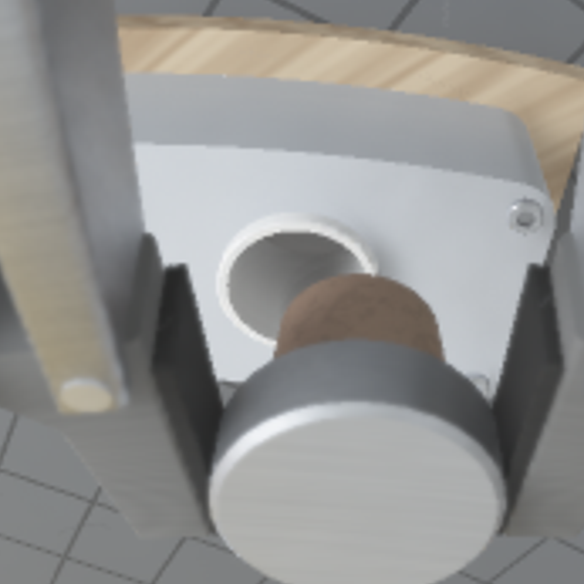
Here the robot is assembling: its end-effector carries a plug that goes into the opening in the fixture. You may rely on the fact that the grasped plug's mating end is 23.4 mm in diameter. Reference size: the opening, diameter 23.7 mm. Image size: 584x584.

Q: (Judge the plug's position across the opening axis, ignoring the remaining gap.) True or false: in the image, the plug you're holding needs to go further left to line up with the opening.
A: True
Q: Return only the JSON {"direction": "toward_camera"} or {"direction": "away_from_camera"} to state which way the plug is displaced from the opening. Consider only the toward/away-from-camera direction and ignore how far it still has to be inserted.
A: {"direction": "toward_camera"}
